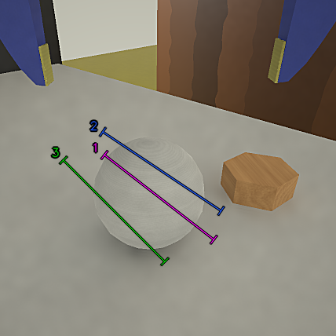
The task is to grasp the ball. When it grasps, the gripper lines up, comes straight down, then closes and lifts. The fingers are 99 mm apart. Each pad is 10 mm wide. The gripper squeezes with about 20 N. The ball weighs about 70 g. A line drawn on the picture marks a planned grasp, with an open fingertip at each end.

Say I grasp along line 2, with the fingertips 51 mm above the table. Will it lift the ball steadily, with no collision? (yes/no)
no
